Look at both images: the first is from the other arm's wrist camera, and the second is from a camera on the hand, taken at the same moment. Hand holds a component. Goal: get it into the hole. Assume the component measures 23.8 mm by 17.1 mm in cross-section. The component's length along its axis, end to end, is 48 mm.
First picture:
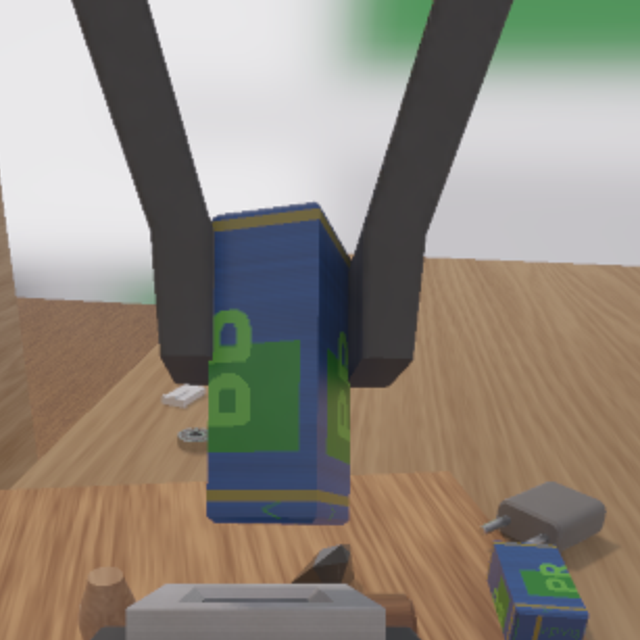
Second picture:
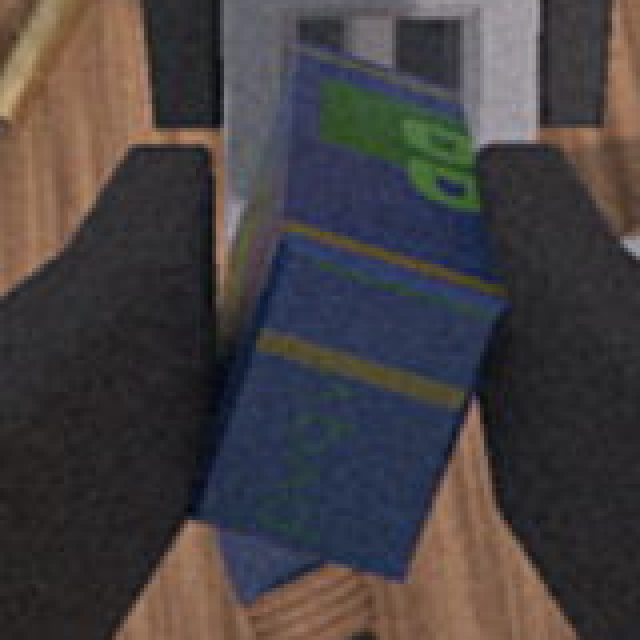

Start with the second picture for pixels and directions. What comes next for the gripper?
Roll the component 19° anticlockwise, as seen from its back end. Move the component 4.3 mm to the right and 0.8 mm further from the camera. Then slide it straight in.
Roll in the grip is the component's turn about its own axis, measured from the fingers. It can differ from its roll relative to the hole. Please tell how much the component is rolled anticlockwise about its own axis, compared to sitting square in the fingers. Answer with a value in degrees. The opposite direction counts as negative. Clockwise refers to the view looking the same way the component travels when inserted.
-19
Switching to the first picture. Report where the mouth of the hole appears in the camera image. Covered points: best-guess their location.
(255, 593)
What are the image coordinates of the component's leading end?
(282, 524)
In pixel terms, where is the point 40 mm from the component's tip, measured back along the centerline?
(285, 281)
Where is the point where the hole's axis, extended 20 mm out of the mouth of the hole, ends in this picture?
(255, 470)
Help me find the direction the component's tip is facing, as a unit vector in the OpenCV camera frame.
[-0.01, 1.00, -0.04]
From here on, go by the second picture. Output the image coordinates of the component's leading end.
(343, 164)
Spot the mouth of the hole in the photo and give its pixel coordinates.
(380, 130)
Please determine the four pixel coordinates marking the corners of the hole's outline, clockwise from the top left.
(297, 23), (464, 22), (461, 234), (300, 235)
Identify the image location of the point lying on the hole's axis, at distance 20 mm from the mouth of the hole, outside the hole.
(389, 202)
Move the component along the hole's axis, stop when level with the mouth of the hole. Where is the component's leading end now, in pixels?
(341, 126)
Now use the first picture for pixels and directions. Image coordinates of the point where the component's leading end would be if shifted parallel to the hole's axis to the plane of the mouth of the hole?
(282, 593)
